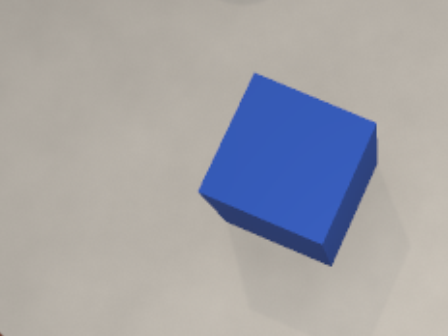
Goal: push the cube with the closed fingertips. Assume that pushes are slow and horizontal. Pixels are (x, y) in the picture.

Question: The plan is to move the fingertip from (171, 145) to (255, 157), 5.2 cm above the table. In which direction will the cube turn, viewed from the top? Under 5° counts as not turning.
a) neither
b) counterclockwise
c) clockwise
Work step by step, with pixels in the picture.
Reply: In the picture, it goes mostly right.
The center of mass is at (295, 176). Projected to the push's height, it's at (289, 161).
The push's line passes through the center of mass.
Pushing right, through the center of mass, slides it with almost no turn.
Answer: a
